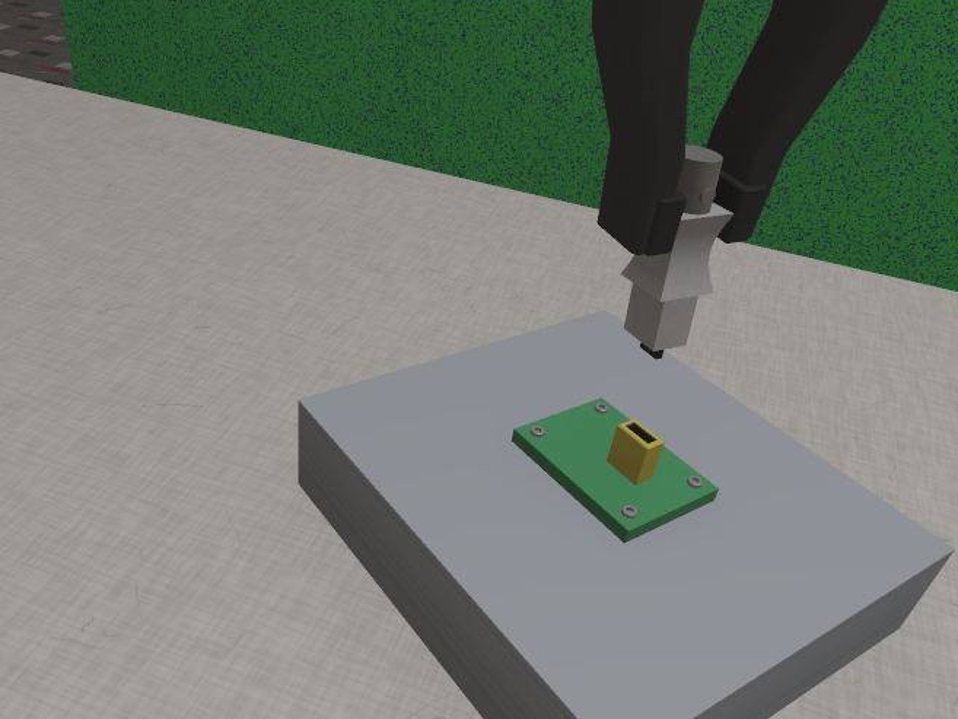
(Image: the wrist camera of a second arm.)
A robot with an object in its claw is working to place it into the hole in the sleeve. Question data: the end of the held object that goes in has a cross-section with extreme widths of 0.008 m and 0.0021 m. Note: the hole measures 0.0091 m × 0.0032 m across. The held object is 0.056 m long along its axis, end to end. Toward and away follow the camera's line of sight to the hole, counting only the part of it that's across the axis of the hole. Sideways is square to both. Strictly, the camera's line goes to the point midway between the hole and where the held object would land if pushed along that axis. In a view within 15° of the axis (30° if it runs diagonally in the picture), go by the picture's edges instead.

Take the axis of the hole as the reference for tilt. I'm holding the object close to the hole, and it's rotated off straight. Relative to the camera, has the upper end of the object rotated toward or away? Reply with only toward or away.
away
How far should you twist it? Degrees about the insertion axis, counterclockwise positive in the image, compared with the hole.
+11
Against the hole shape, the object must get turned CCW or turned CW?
CCW
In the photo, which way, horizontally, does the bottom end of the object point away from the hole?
Right
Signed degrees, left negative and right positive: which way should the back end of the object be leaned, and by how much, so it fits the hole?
+4°
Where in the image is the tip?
[650, 352]
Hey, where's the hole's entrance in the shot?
[641, 432]
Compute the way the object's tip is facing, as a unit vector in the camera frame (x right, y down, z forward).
[-0.04, 0.81, 0.59]
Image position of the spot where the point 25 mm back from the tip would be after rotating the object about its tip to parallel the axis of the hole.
[675, 274]
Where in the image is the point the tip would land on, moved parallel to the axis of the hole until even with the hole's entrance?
[628, 425]
